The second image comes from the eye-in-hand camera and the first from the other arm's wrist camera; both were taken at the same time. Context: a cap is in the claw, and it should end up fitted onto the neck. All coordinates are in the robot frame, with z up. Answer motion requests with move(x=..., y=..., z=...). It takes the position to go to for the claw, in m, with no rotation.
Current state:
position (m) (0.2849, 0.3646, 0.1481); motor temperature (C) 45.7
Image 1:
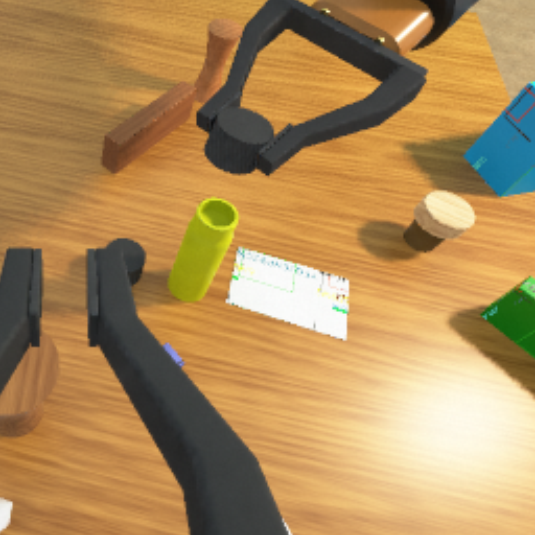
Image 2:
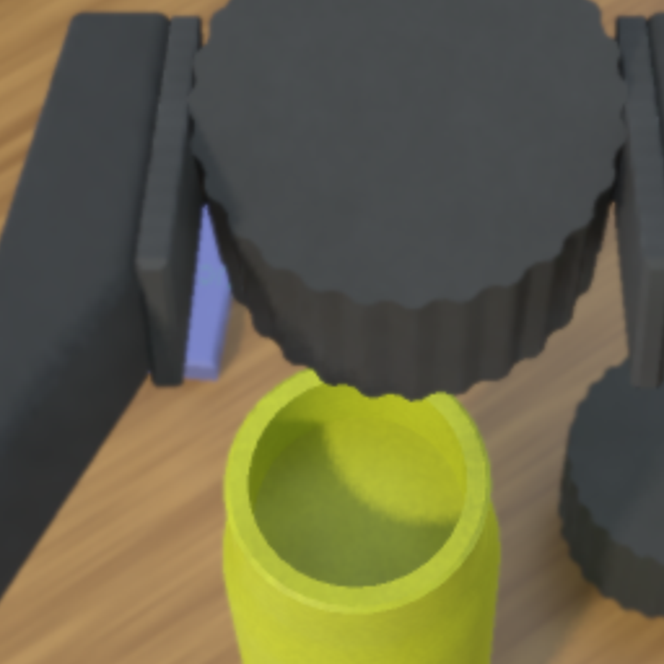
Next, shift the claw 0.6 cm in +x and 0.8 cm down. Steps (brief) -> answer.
Now at (0.2849, 0.3646, 0.1481)
Move by (0.0060, 0.0000, -0.0080)
x: 0.2849 + 0.0060 = 0.2909
y: 0.3646 + 0.0000 = 0.3646
z: 0.1481 - 0.0080 = 0.1401
Answer: move(x=0.2909, y=0.3646, z=0.1401)
